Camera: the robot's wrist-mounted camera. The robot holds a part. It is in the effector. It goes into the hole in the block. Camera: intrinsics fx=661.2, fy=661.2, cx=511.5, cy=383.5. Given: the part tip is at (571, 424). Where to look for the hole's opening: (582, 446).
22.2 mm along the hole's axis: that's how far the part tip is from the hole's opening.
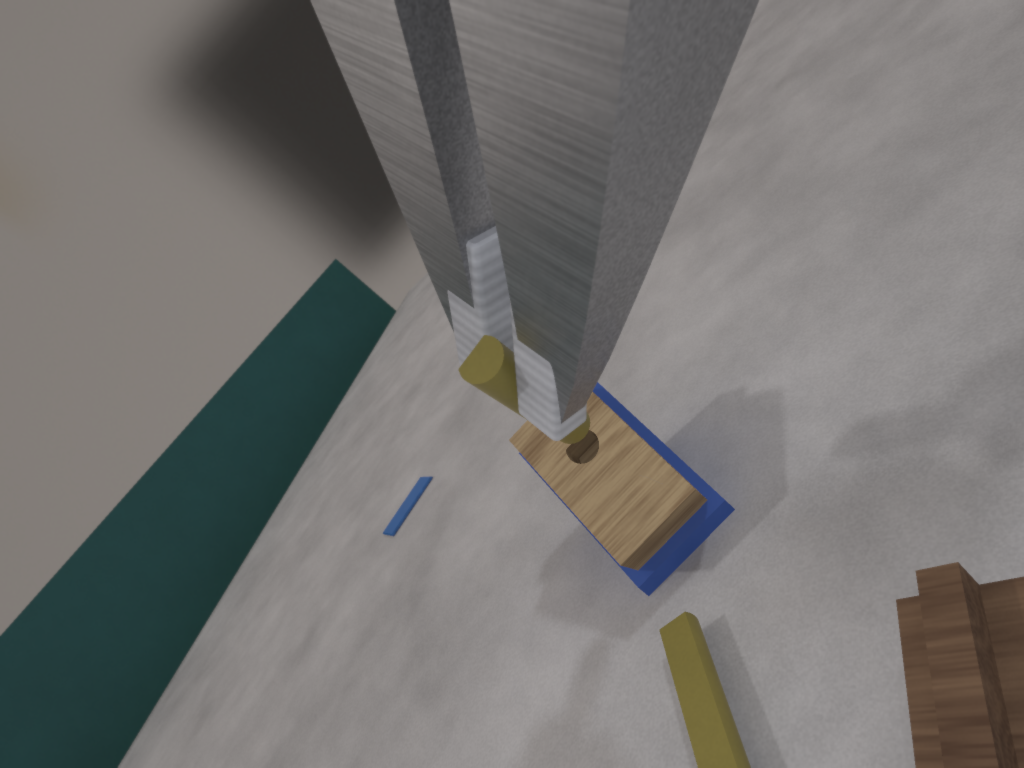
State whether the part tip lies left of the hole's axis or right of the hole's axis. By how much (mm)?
Right, 5.8 mm

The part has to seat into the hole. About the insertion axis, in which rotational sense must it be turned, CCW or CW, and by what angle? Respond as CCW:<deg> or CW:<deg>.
CW:7

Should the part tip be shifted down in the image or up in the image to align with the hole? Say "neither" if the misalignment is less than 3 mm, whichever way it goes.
neither

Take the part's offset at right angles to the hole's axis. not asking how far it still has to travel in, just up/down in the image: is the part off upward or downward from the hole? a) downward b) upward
a

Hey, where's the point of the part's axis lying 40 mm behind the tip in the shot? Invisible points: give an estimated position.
(484, 362)

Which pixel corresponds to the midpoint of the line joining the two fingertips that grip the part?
(519, 390)

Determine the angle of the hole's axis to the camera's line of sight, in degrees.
25 deg

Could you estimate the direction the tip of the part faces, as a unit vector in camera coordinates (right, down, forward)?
[0.45, 0.32, 0.84]

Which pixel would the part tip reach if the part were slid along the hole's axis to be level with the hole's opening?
(604, 448)
